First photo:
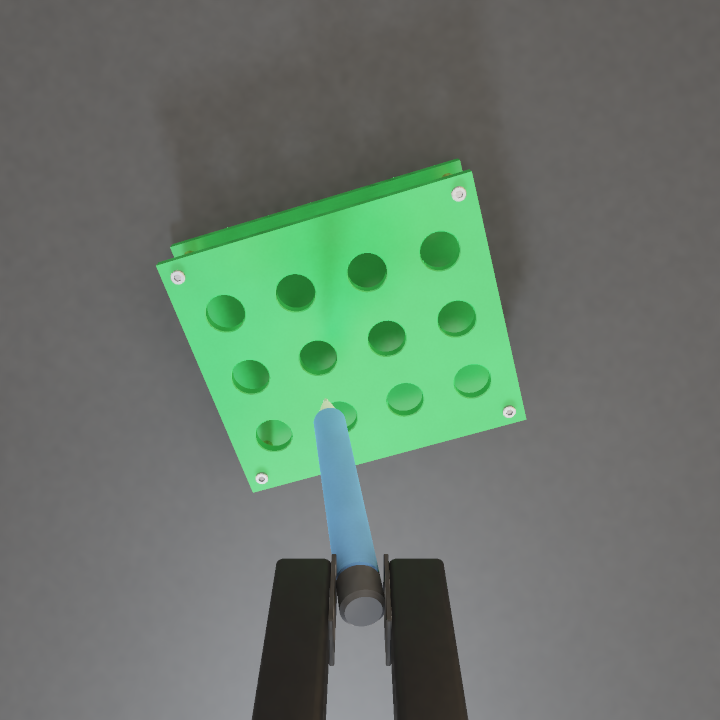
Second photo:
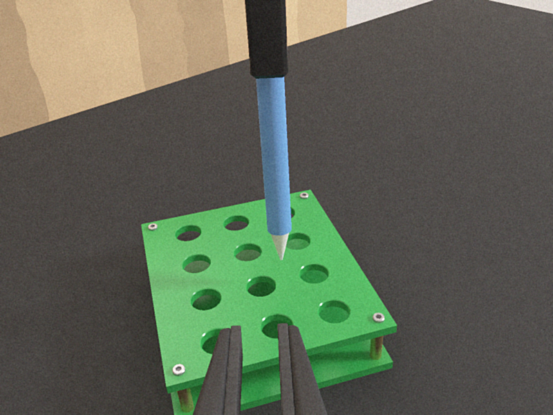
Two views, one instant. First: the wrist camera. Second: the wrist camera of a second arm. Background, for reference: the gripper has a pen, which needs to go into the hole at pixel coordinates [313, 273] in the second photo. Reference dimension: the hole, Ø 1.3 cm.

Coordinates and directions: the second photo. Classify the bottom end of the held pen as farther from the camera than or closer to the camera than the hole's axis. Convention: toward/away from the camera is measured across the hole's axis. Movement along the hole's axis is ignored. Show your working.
The second photo: leading end at (281,259), hole at (313,273)
The first photo: leading end at (325,399), hole at (339,418)
Let g be the gap along the axis, d the offset away from the second photo's camera, and s the offset to the right in the second photo
s ≈ -14.1 mm
In the second photo it looks 5.9 mm out along the axis: 0.74 g + 0.67 d + 0.03 s = 5.9
In the first photo it looks -4.4 mm across the axis (right is positive): 1.0 d - 0.02 s = -4.4
Solving: g = 12.8 mm, d = -4.7 mm
Answer: Closer

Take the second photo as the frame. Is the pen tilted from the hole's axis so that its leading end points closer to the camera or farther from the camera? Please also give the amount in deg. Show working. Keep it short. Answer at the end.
If it were straight, the pen would be seen about 49° from end-on
It's seen about 55° from end-on
Its back end leans 55 - 49 = 6° farther from the camera, so its leading end points closer to the camera
Answer: Closer, 6°

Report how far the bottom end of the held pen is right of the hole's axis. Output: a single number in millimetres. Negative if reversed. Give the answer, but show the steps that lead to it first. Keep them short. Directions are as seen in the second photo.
Leading end at (281,259), hole at (313,273)
Gap along the axis ≈ 12.6 mm
Pushed straight in, it lands at (282,281)
Its miss has a component of 31.7 px left
Scale that way ≈ 2.24 px/mm
Offset = 31.7 / 2.24 = 14.2 mm
Answer: -14.2

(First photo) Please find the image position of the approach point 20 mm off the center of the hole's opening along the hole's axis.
(339,447)

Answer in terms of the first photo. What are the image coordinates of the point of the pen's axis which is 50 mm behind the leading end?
(340,483)

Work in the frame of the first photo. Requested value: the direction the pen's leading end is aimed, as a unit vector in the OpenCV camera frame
[-0.13, -0.40, 0.91]

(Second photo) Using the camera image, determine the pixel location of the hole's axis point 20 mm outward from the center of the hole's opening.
(313,238)

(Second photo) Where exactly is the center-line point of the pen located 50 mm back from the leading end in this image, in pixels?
(274,153)

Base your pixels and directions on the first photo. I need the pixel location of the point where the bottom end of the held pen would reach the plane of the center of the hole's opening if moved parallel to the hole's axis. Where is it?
(325,382)

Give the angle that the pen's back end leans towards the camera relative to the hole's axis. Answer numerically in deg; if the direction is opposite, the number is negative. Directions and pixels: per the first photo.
0

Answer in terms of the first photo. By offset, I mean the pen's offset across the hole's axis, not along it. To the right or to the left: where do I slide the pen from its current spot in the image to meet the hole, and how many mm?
To the right, 4.6 mm

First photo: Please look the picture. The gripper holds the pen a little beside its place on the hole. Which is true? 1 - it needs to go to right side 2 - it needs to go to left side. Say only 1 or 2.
1
